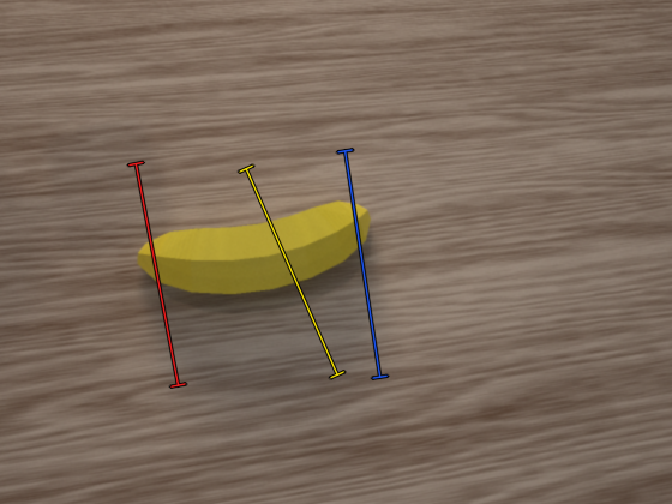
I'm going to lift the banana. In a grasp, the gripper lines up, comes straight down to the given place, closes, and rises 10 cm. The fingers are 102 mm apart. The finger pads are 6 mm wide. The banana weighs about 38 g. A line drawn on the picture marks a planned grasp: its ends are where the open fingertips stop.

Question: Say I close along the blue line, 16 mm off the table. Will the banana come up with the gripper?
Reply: No.
